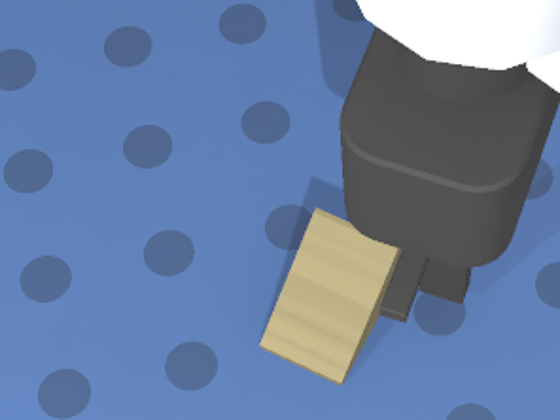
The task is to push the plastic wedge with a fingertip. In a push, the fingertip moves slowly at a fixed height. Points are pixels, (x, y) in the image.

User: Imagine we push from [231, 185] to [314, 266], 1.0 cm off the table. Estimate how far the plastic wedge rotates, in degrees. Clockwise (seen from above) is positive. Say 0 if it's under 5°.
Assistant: 0
